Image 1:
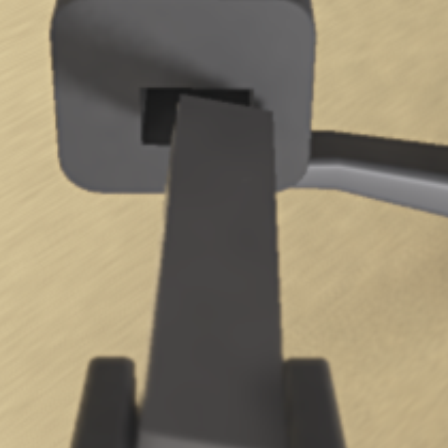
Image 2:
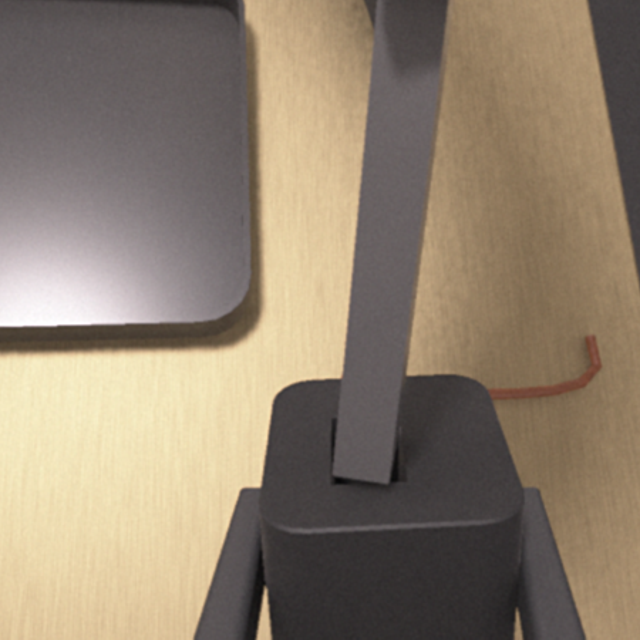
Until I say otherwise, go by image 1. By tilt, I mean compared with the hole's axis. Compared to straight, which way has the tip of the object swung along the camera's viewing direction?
Away from the camera

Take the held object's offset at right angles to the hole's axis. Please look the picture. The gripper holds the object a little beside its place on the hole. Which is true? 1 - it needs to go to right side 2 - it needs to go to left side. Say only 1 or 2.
2

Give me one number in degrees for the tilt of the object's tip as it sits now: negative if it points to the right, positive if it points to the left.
-2°

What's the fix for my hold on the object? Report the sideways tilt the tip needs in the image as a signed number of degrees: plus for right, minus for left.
-2°

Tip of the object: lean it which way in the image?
Left

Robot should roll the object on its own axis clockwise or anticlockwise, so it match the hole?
anticlockwise

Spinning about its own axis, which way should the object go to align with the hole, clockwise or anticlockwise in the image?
It should go anticlockwise.

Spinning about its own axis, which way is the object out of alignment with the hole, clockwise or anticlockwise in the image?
It's out clockwise.
